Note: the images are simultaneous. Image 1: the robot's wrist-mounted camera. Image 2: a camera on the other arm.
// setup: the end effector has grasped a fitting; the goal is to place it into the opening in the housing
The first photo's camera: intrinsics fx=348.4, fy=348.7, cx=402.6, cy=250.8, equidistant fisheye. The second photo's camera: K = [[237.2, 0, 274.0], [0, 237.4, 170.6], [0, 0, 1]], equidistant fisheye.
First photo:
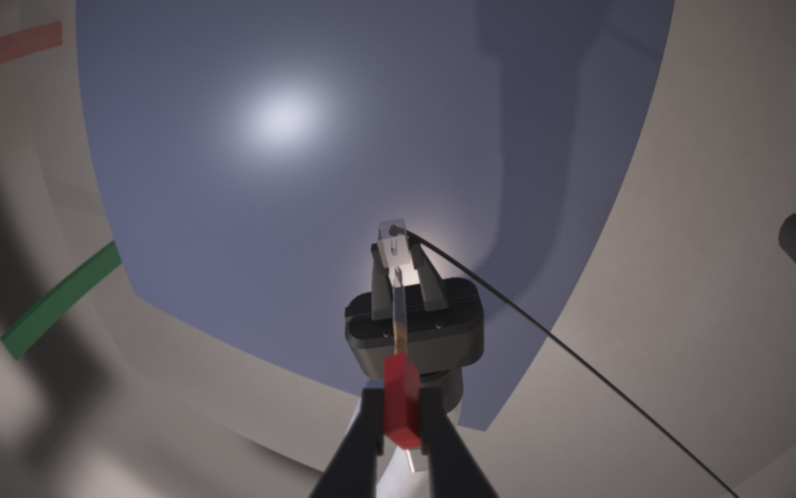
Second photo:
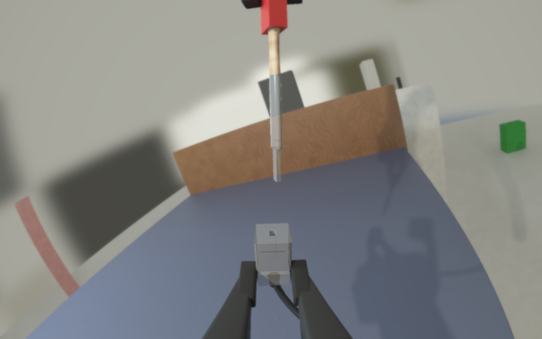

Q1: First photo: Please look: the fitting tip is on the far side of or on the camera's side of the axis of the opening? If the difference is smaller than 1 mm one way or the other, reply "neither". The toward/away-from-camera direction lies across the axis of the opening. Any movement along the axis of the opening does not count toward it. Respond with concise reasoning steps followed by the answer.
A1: The first photo: leading end at [398, 269], opening at [394, 252]
The second photo: leading end at [277, 180], opening at [272, 232]
Let g be the gap along the axis, d the offset away from the first photo's camera, and s the offset to the right in the first photo
s ≈ 1.9 mm
In the first photo it looks 8.0 mm out along the axis: 0.49 g + 0.87 d - 0.01 s = 8.0
In the second photo it looks 20.9 mm out along the axis: 0.87 g - 0.49 d - 0.09 s = 20.9
Solving: g = 22.3 mm, d = -3.4 mm
Answer: Camera's side
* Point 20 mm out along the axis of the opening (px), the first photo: [394, 272]
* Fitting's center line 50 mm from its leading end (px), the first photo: [401, 346]
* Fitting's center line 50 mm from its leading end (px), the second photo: [274, 52]
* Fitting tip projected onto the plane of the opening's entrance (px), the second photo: [278, 229]
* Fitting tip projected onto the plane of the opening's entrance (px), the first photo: [397, 246]
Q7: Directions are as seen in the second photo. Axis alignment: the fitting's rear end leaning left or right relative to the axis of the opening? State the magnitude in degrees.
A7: 0°
